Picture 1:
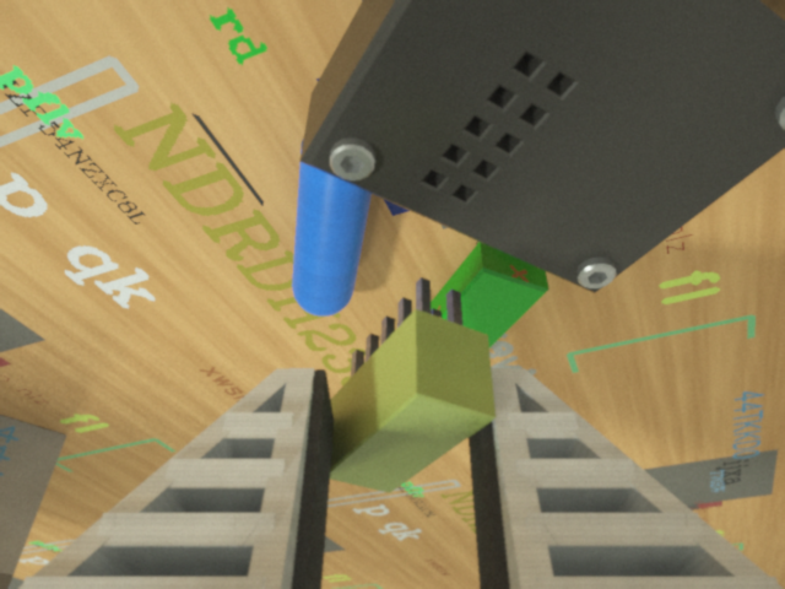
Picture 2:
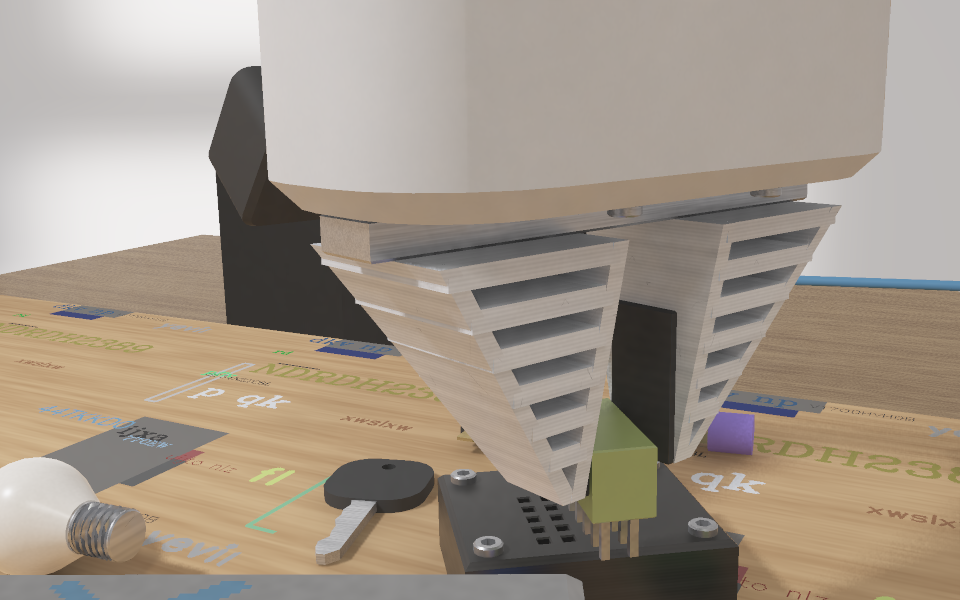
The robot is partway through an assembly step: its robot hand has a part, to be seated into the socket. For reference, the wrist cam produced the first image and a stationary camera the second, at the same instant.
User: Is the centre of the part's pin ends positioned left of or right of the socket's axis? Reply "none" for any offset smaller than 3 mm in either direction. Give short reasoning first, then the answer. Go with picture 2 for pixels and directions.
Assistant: Leading end at [601, 530], socket at [545, 518]
Gap along the axis ≈ 10.5 mm
Pushed straight in, it lands at [600, 583]
Its miss has a component of 54.8 px right
Scale that way ≈ 5.08 px/mm
Offset = 54.8 / 5.08 = 10.8 mm
So: right
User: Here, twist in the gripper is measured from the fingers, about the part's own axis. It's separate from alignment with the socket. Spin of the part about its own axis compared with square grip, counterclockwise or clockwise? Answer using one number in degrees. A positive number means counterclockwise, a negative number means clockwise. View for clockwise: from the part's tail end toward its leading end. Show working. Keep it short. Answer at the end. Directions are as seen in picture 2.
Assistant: Across its leading end, its midline runs from [583, 532] to [618, 529]
Square in the fingers, that would run from [588, 536] to [613, 525]
So it's rolled about 30° clockwise
So: -30
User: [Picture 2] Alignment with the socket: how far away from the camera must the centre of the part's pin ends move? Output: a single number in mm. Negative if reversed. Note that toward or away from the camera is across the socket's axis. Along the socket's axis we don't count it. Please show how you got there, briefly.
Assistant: Picture 2: leading end at [601, 530], socket at [545, 518]
Picture 1: leading end at [403, 324], socket at [493, 136]
Let g be the gap along the axis, d the offset away from picture 2's camera, and s the offset to the right in picture 2
s ≈ 10.8 mm
In picture 2 it looks -2.1 mm out along the axis: 0.91 g + 0.42 d - 0.01 s = -2.1
In picture 1 it looks -17.7 mm across the axis (right is positive): 0.85 d + 0.52 s = -17.7
Solving: g = 10.5 mm, d = -27.4 mm
So: 27.4
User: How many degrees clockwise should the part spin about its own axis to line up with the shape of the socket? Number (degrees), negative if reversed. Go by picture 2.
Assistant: 1
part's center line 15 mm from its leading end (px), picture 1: [402, 412]
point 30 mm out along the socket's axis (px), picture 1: [521, 319]
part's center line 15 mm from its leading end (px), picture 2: [601, 452]
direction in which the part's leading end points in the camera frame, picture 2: [0.02, 0.98, 0.22]
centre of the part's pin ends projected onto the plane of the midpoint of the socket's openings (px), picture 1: [403, 273]
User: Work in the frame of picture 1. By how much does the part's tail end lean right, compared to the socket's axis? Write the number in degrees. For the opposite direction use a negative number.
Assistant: 0
